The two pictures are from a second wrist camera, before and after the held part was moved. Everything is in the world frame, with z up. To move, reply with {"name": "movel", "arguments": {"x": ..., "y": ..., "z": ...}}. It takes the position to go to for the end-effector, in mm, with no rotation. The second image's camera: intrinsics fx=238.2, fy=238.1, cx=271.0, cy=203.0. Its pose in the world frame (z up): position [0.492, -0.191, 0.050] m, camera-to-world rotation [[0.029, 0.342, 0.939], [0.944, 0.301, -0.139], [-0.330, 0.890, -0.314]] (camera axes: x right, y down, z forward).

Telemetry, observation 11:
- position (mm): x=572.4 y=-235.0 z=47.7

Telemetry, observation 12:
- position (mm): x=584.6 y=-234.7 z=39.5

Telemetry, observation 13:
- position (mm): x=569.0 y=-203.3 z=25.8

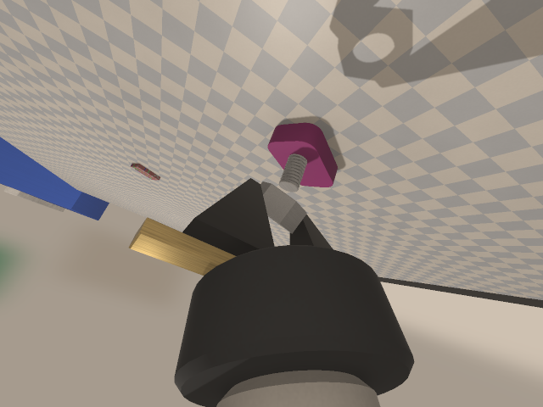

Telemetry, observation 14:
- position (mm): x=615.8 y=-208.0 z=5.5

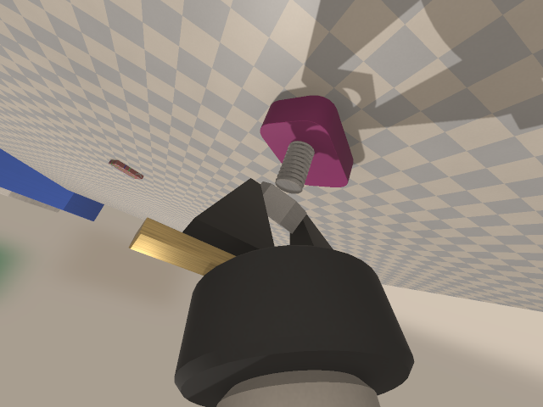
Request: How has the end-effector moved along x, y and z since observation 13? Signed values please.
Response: x=46.8 y=-4.7 z=-20.3

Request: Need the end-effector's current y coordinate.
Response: -208.0

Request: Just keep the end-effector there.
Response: {"name": "movel", "arguments": {"x": 615.8, "y": -208.0, "z": 5.5}}
